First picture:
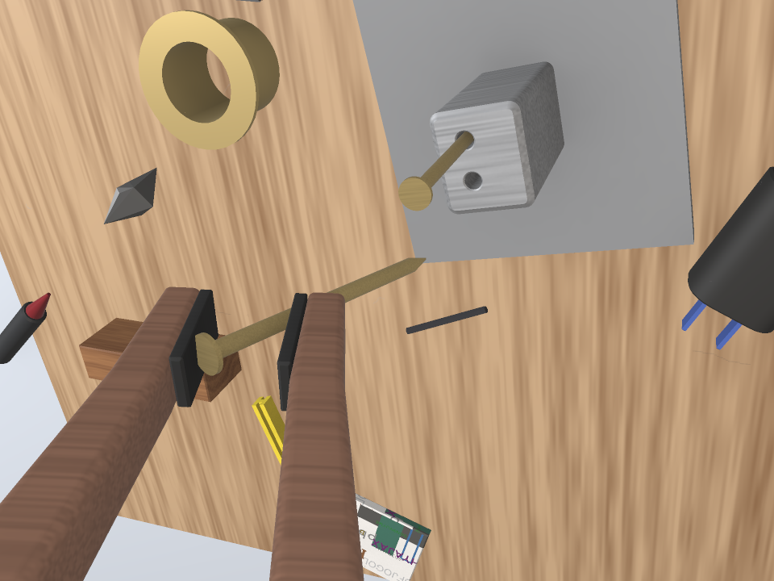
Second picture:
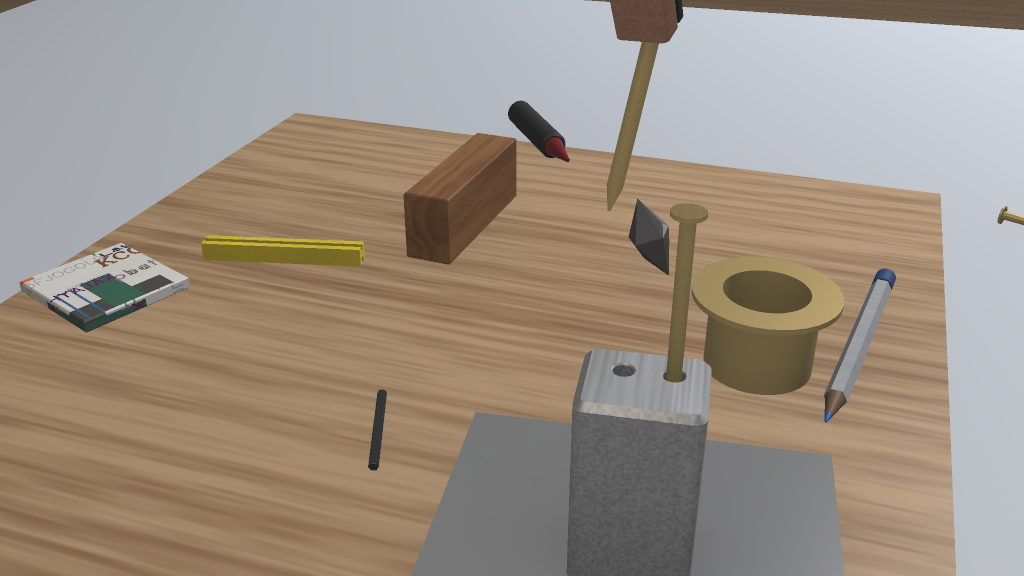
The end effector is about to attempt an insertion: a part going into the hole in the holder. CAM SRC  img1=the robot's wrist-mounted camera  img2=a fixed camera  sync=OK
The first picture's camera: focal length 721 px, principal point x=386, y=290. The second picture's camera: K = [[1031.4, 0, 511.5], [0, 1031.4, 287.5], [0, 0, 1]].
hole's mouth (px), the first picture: x=472, y=181
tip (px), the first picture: x=425, y=258
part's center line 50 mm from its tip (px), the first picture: x=256, y=332
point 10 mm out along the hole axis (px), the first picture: x=462, y=194
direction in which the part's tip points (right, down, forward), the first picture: [0.66, -0.30, 0.68]
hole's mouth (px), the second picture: x=623, y=369
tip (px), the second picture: x=608, y=211
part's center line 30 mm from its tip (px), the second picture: x=643, y=68
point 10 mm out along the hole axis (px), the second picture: x=625, y=331
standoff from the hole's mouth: 37.9 mm
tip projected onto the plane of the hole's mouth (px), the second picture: x=601, y=361
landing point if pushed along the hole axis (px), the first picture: x=468, y=200
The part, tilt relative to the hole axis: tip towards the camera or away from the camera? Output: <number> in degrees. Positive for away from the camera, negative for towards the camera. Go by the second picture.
-18
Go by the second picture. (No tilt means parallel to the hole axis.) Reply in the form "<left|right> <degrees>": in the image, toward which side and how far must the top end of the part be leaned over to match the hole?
left 11
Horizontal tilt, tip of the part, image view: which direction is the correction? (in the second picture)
Right
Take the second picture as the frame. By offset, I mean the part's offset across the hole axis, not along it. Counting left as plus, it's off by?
5.1 mm
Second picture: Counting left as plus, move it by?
-5.1 mm
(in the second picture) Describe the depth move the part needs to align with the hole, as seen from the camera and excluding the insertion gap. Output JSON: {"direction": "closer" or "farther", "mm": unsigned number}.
{"direction": "closer", "mm": 2.6}
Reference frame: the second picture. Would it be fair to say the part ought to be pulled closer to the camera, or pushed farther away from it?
pulled
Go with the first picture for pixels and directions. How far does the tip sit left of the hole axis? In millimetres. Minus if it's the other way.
0.8
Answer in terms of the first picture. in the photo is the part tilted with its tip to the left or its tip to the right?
right
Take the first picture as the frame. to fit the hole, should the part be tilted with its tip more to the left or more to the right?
left
